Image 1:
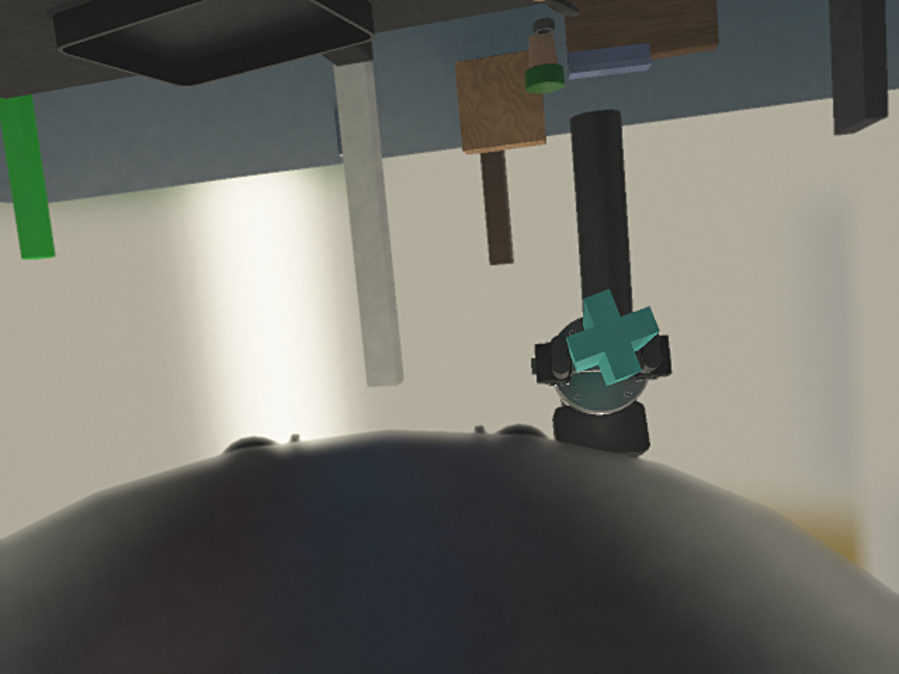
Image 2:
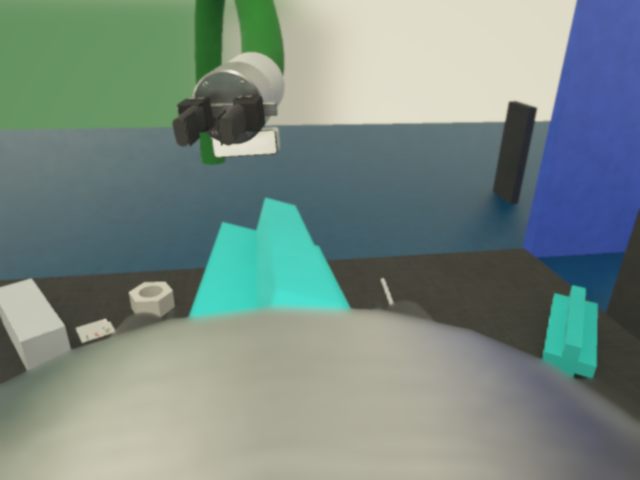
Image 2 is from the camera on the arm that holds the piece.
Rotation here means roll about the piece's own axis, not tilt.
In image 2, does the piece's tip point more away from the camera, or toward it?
away

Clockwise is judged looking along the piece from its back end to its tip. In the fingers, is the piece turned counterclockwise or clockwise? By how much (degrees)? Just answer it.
16.6° clockwise

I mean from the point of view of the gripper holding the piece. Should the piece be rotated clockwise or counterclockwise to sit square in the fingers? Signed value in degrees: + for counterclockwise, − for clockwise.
16.6

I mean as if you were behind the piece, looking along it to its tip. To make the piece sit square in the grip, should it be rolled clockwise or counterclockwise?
counterclockwise

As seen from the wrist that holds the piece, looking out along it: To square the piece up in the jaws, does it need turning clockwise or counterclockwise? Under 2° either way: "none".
counterclockwise
